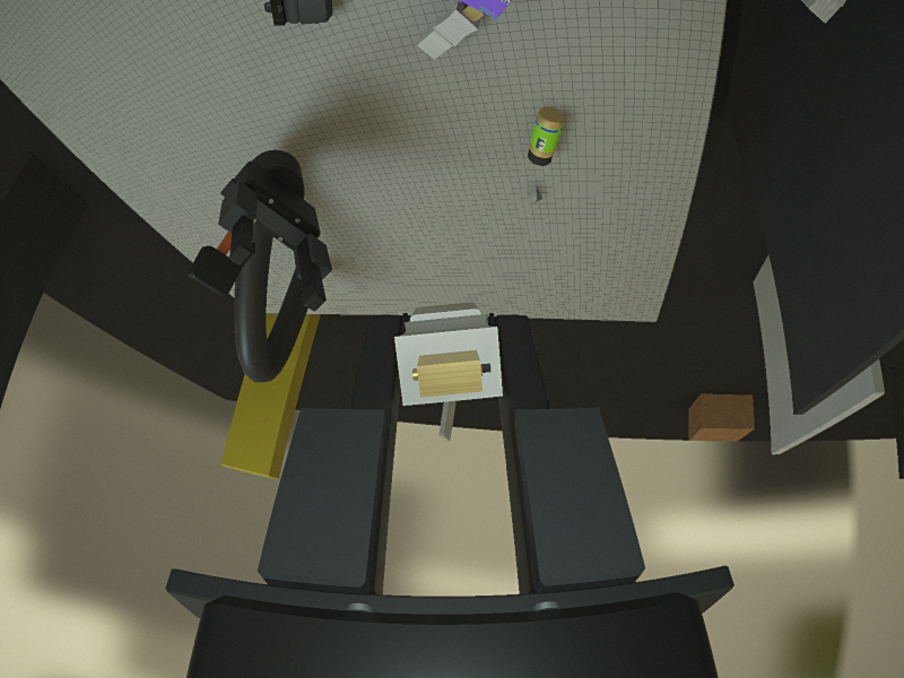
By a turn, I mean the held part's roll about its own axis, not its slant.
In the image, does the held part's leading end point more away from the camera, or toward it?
Away

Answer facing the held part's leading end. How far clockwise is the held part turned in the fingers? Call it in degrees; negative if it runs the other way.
6

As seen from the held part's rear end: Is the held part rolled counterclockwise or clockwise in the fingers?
Counterclockwise

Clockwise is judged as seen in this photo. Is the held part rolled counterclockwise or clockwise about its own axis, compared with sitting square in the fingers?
Counterclockwise
